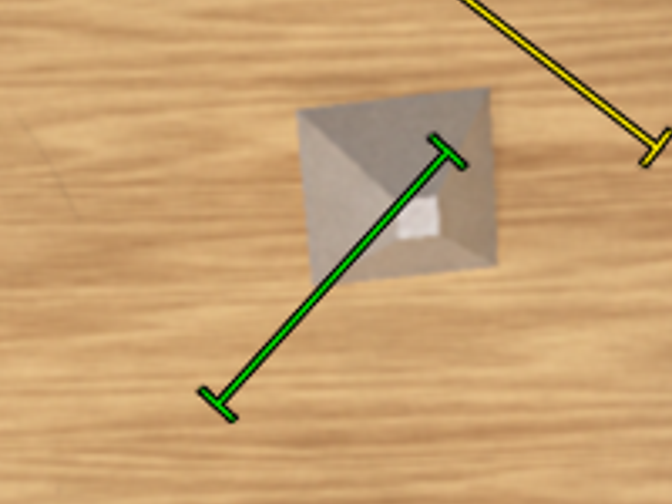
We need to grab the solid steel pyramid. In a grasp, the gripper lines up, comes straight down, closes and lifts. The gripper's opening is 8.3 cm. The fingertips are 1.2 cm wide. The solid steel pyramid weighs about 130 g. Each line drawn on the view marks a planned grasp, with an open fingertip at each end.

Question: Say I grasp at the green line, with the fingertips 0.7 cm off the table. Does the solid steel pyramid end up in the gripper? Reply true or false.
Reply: false
